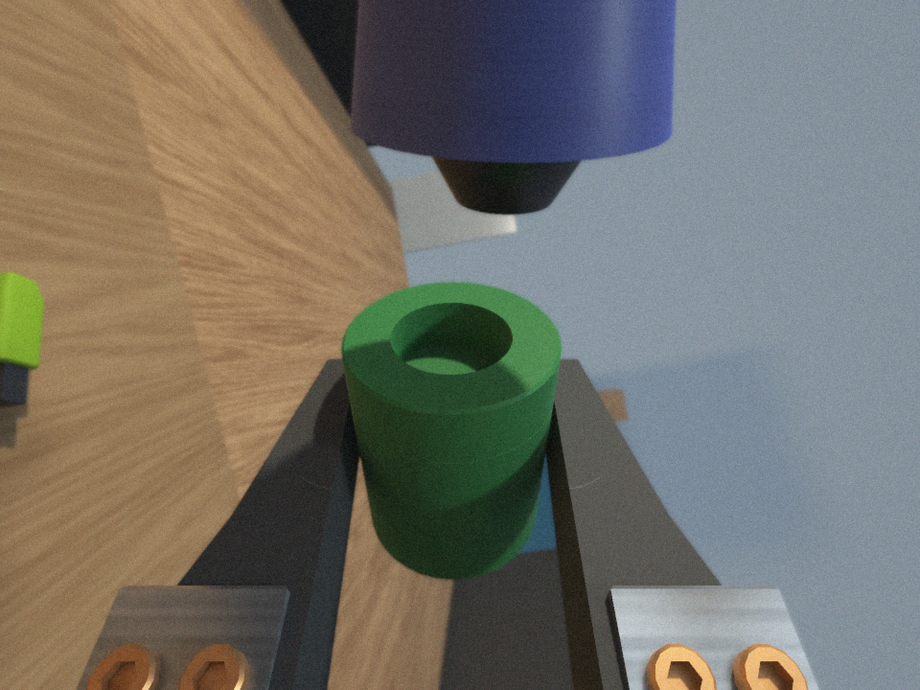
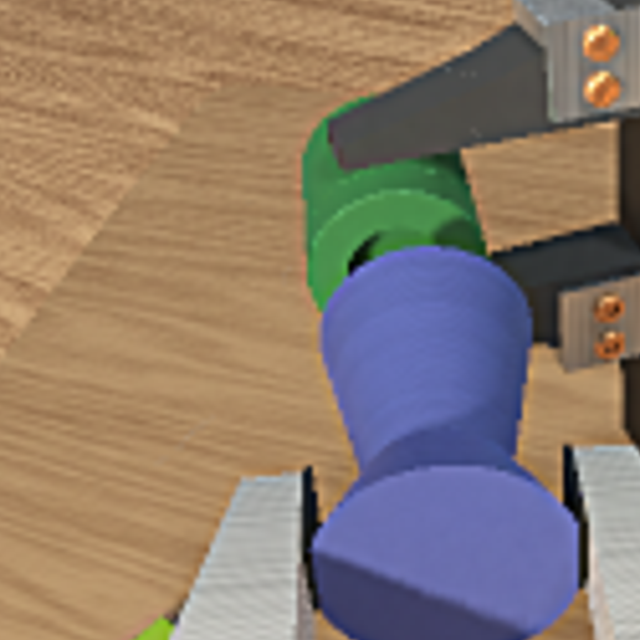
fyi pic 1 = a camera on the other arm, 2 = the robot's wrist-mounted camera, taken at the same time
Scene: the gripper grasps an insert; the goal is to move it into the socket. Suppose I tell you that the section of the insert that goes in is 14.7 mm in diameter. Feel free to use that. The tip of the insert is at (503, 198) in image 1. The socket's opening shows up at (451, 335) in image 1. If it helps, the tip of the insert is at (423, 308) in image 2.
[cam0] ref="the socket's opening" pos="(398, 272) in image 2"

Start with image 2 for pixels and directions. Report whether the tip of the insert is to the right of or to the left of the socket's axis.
right

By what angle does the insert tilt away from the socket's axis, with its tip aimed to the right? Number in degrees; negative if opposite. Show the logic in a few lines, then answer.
Tip at (423, 308)
50 mm back along its center line: (446, 557)
If it were straight, that would be at (468, 555)
The difference has a component of 22.1 px to the left
At about 8.91 px/mm, that's 22.1 / 8.91 = 2.5 mm
Its back end leans asin(2.5 / 50) = 3° that way, so its tip points to the right
Answer: 3

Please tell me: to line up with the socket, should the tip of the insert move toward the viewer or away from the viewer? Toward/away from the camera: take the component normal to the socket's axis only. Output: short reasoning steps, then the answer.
Image 2: tip at (423, 308), socket at (398, 272)
Image 1: tip at (503, 198), socket at (451, 335)
Let g be the gap along the axis, d the offset away from image 2's camera, and s the offset to the right in image 2
s ≈ 2.8 mm
In image 2 it looks 5.6 mm out along the axis: 0.54 g + 0.84 d - 0.01 s = 5.6
In image 1 it looks 14.0 mm out along the axis: 0.81 g - 0.01 d - 0.59 s = 14.0
Solving: g = 19.3 mm, d = -5.7 mm
Answer: away
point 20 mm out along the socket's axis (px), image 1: (449, 182)
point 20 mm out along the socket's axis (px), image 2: (410, 346)
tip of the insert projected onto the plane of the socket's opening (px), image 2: (411, 239)
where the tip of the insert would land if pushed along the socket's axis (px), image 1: (495, 347)

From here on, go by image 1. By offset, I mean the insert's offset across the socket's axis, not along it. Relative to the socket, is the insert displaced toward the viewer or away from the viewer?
Toward the viewer
